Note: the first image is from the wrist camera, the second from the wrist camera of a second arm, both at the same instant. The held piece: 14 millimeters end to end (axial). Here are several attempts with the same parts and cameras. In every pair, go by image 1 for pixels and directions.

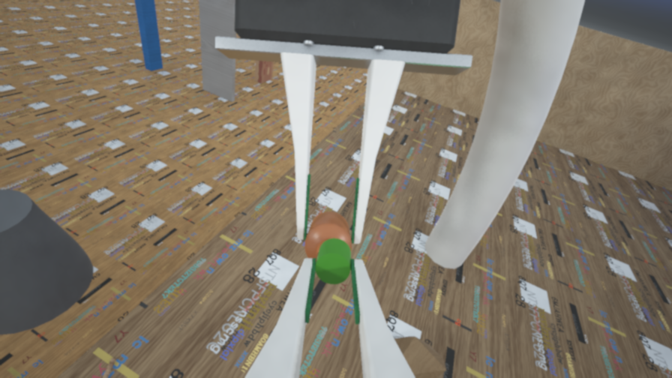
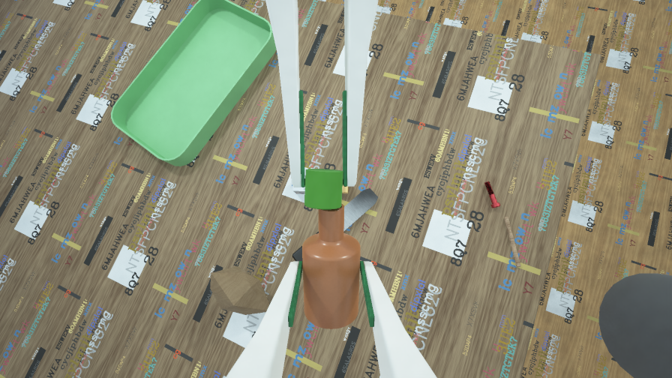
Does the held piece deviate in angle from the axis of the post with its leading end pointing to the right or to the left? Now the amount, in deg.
Right, 3 degrees
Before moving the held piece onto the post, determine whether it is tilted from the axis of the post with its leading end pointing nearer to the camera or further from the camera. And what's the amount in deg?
Nearer, 10 degrees
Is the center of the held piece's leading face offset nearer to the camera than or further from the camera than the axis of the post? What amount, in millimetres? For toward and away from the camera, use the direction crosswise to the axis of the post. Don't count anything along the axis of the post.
Nearer, 3.6 mm

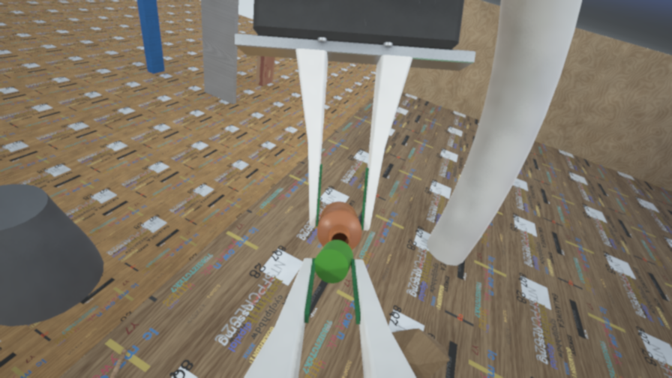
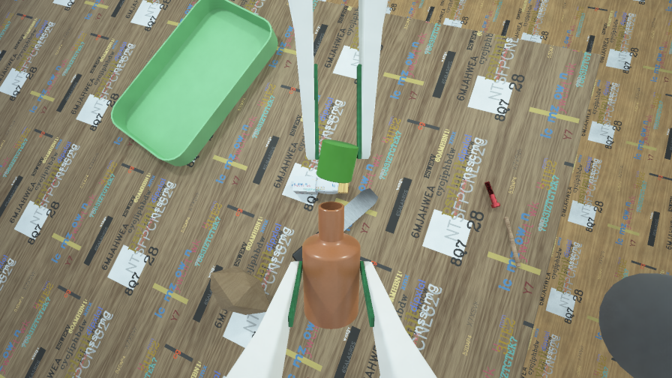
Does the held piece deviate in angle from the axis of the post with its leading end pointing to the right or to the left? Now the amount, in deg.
Right, 11 degrees
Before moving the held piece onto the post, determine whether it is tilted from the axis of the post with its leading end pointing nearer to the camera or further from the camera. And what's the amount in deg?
0 degrees
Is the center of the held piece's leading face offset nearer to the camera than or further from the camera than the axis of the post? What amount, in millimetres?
Further, 3.5 mm

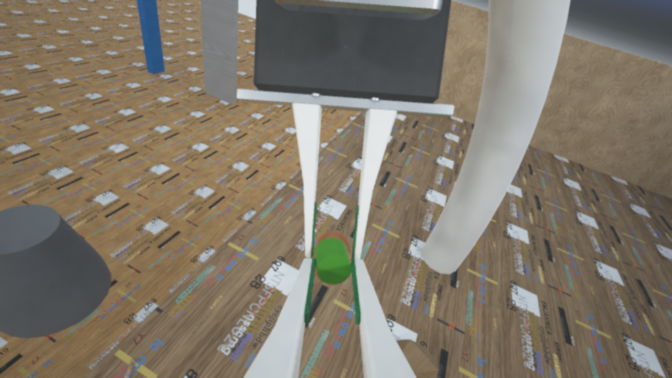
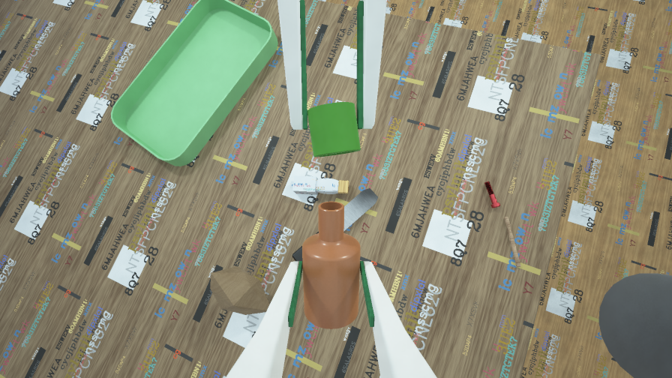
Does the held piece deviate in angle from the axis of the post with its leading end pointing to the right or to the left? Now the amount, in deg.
Left, 8 degrees
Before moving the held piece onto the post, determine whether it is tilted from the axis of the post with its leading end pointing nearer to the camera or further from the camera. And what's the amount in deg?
Nearer, 15 degrees
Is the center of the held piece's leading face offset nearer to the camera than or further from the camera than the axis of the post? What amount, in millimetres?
Nearer, 23.6 mm

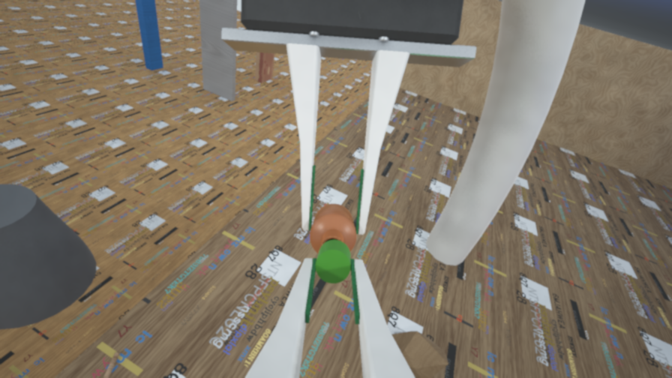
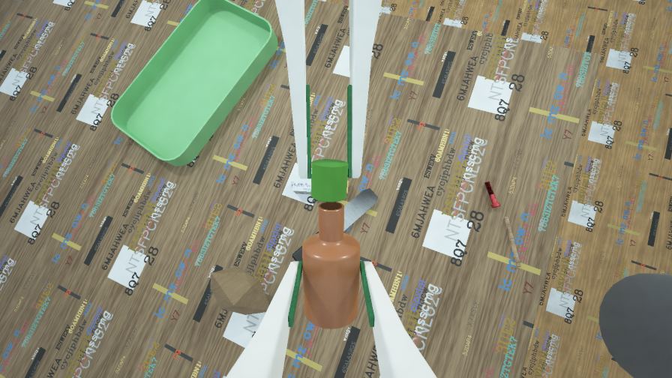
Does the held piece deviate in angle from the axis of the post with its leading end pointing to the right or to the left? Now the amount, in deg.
Right, 2 degrees
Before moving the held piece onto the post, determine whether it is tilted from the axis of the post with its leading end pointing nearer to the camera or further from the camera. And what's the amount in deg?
Nearer, 1 degree
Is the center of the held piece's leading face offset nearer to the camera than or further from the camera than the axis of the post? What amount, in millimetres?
Further, 2.7 mm

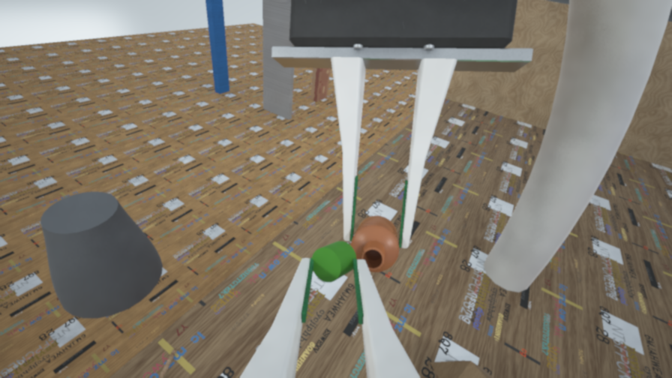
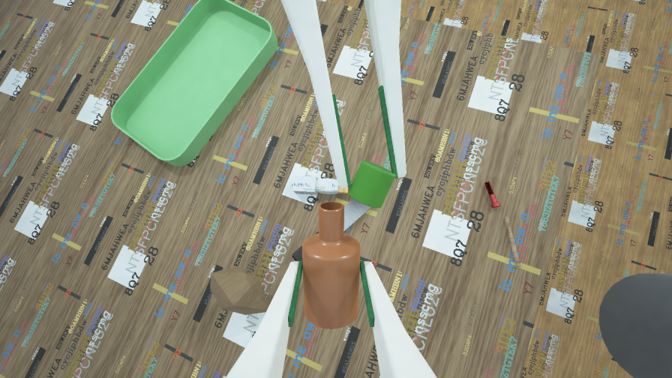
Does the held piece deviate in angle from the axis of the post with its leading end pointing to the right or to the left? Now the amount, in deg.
Right, 20 degrees
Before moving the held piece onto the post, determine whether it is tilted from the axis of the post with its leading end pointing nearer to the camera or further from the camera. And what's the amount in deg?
Nearer, 7 degrees
